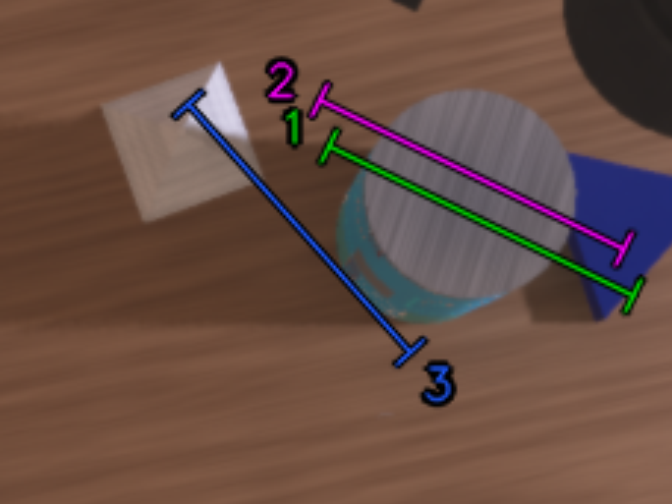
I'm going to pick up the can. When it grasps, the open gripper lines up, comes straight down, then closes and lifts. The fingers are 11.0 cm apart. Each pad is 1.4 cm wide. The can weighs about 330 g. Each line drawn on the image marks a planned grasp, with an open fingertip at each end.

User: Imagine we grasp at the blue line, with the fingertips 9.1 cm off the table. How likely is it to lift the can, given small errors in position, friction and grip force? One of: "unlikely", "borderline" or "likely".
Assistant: unlikely
